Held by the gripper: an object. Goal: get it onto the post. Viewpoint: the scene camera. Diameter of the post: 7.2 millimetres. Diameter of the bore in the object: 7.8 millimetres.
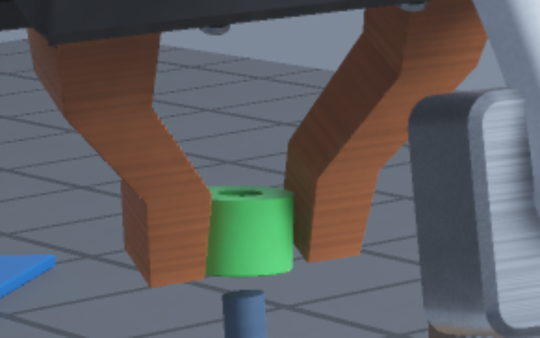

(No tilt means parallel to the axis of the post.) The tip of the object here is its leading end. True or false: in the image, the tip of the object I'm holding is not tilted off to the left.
False
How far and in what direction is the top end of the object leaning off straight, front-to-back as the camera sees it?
2° away from the camera
